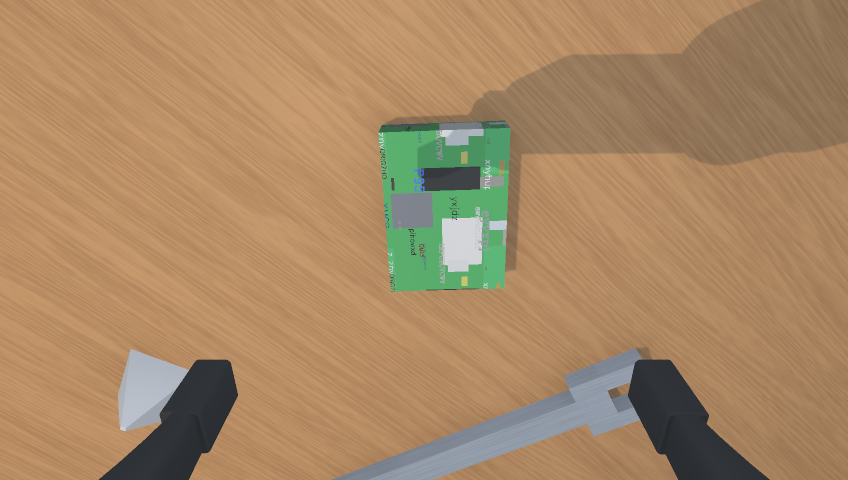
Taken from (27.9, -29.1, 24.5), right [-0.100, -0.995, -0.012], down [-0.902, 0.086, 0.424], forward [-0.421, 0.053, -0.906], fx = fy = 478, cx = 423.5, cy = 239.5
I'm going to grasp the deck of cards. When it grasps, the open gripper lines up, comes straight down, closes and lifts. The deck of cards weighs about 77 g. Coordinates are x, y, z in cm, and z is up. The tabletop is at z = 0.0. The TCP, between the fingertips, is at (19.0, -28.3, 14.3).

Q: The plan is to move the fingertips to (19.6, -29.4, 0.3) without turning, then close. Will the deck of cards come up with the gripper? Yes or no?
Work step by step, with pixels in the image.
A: Open fingertips: (349, 187) and (553, 186)
Their height above the table: 0.3 cm
Way in: clear.
The fingers overlap it by 1.4 cm from their tips.
Width at the pads: 6.2 cm
Once gripped, the pads press on it head-on.
Weight: about 77 g
Center of mass: (445, 209), 1.1 cm horizontally from the middle of where it's gripped
The pads can hold that.
Answer: Yes
